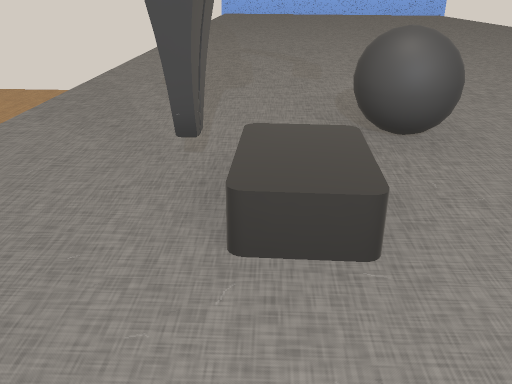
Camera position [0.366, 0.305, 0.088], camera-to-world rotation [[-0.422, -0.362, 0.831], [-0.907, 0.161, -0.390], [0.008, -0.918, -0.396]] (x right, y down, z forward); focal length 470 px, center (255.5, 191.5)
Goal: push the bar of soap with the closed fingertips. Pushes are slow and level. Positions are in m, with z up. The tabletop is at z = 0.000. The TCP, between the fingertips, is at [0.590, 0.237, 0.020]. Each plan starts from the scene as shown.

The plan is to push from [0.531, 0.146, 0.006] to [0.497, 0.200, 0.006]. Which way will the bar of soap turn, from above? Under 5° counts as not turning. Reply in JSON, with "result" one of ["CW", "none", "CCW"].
{"result": "CW"}

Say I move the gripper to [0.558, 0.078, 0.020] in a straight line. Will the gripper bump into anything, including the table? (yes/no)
yes

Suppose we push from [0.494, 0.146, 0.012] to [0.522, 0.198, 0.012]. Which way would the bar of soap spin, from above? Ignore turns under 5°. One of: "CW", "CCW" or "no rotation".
no rotation

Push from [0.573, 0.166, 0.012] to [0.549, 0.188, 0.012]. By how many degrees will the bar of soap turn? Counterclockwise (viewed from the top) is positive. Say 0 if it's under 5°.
0

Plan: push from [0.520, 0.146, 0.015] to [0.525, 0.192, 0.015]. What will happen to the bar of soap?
It slides along with almost no turn.

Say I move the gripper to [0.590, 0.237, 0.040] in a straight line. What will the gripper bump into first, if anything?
Nothing

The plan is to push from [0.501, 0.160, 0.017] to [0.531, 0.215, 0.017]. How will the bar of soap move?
It slides along with almost no turn.

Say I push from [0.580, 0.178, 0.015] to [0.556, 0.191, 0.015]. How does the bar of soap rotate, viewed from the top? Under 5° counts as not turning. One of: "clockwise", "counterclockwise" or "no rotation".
no rotation

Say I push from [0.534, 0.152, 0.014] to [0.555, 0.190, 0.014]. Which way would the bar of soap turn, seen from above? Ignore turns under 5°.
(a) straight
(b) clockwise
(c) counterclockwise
c

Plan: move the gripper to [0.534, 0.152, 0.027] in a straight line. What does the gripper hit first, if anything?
The bar of soap

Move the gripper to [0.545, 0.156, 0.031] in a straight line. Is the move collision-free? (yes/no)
no

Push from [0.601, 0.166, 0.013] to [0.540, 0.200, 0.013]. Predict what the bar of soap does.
It slides along with almost no turn.

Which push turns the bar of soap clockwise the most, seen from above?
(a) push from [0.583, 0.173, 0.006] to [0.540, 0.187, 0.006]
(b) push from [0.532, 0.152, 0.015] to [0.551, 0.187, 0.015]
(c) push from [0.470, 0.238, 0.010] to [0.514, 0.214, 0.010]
(a)
